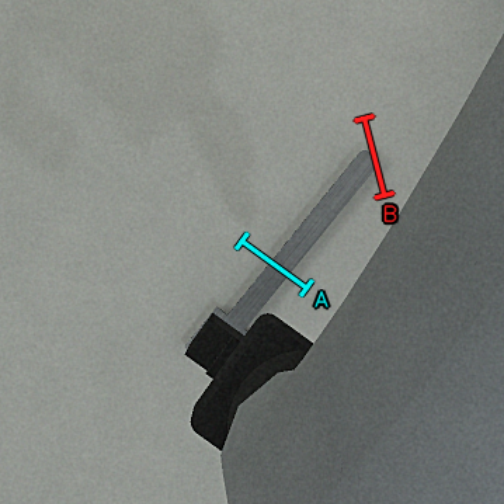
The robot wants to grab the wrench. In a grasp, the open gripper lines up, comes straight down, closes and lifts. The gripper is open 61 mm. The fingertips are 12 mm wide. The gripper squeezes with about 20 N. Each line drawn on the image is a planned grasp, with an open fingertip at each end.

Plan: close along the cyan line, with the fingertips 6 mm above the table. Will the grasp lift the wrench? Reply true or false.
true
